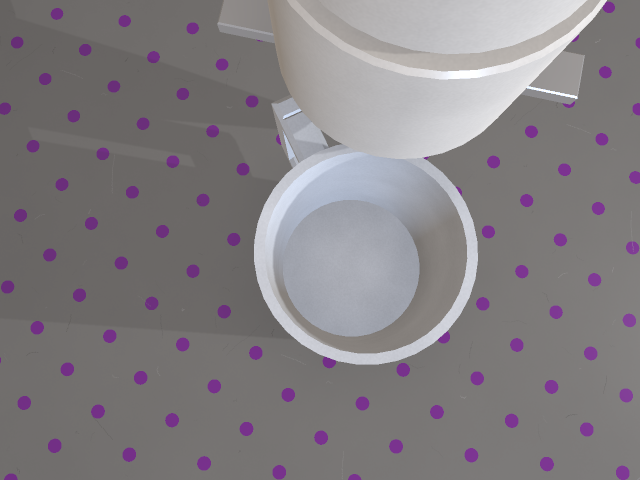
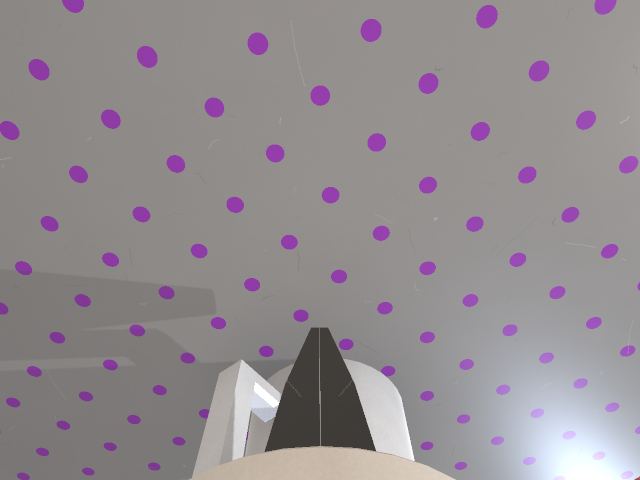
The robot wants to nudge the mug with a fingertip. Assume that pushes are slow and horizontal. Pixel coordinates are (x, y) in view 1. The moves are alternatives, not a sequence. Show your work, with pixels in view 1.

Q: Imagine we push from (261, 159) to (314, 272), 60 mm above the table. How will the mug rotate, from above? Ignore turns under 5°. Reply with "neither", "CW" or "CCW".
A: Center of mass: (349, 248)
Looking along the push, its line passes 18 mm right of the center of mass.
Pushing on the right turns it counterclockwise.
Answer: CCW

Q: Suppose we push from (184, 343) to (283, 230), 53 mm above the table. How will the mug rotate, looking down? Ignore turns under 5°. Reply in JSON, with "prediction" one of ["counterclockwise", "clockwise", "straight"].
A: Center of mass: (349, 248)
Looking along the push, its line passes 24 mm left of the center of mass.
Pushing on the left turns it clockwise.
Answer: {"prediction": "clockwise"}

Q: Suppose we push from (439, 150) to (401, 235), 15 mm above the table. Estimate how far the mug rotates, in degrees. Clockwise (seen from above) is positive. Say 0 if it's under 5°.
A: Center of mass: (349, 248)
Looking along the push, its line passes 20 mm left of the center of mass.
Pushing on the left turns it clockwise.
Answer: 14
